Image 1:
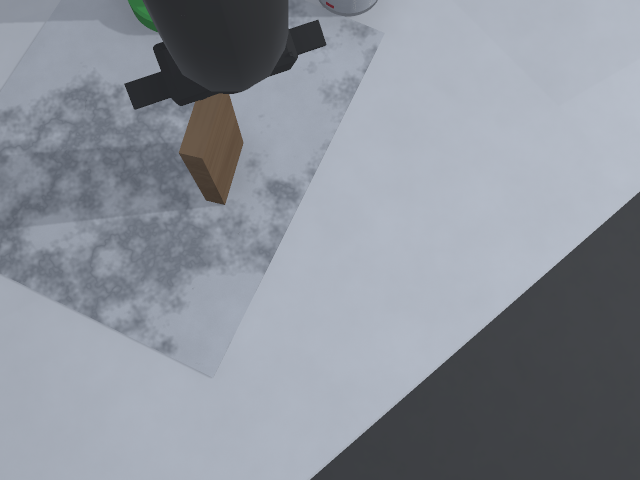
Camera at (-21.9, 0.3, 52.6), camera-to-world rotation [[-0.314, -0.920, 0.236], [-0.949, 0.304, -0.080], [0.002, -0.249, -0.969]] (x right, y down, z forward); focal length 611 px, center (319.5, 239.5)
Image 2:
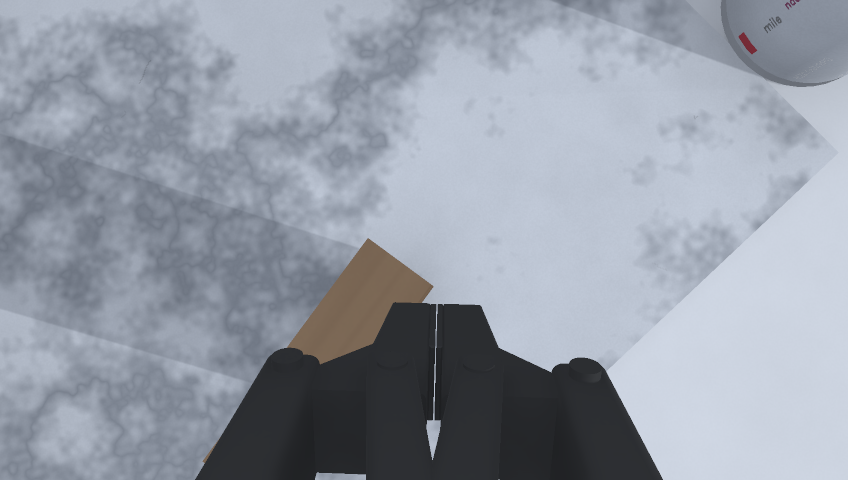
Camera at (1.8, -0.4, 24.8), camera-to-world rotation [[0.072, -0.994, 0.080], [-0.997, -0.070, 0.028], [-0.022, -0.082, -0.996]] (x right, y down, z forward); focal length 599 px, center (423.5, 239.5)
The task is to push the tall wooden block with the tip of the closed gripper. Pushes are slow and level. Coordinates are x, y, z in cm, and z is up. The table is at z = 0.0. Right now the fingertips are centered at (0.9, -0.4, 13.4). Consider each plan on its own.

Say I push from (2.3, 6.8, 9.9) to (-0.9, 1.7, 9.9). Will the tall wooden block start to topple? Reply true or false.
true

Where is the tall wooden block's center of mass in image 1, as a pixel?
(215, 147)

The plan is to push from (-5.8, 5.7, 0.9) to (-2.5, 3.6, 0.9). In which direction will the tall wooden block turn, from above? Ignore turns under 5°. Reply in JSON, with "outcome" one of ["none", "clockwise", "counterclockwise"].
{"outcome": "none"}

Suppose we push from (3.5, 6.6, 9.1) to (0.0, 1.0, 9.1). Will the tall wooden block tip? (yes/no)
yes

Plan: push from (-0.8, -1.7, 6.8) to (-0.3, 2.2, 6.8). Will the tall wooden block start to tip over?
Yes.
